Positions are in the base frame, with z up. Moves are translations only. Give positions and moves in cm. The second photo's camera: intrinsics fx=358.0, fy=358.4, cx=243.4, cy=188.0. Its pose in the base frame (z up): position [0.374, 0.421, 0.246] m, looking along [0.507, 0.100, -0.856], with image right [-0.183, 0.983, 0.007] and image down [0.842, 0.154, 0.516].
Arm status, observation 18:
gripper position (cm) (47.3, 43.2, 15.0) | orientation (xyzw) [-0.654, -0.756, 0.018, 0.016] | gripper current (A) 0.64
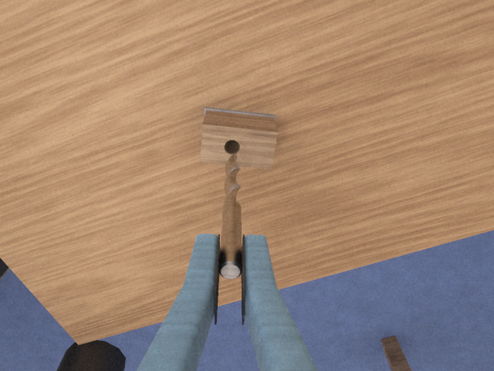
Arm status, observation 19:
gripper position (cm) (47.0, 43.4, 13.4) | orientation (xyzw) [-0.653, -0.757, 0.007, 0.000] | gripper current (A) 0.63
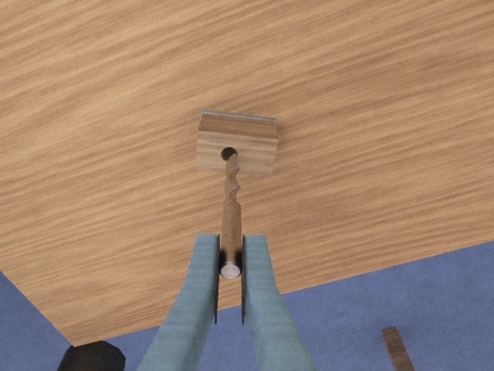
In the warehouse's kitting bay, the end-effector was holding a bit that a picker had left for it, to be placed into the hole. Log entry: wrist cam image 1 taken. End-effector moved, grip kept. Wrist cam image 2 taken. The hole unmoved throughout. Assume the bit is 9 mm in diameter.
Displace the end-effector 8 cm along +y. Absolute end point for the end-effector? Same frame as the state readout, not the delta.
(47.0, 51.4, 13.4)
